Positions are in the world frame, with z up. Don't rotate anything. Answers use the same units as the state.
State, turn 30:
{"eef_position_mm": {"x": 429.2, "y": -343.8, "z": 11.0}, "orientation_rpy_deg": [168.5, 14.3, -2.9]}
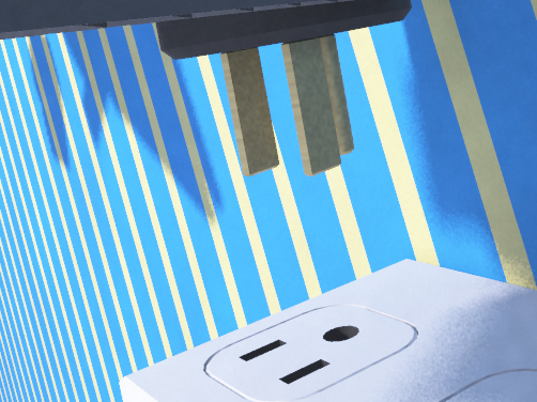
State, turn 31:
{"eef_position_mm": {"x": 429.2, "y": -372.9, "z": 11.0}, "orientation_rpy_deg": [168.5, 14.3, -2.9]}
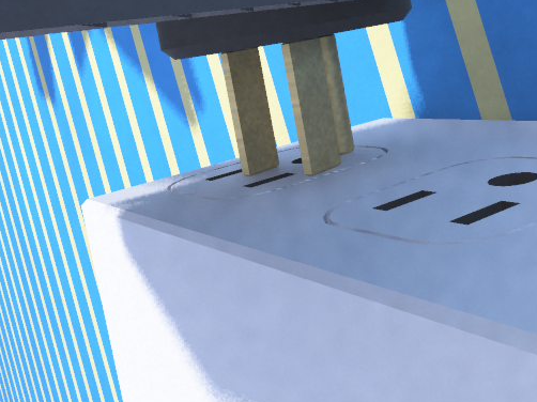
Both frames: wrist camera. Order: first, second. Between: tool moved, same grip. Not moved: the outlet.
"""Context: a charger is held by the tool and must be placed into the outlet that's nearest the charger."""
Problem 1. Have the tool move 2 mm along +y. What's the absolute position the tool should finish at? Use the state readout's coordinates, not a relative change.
{"x": 429.2, "y": -370.9, "z": 11.0}

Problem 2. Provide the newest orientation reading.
[168.5, 14.3, -2.9]
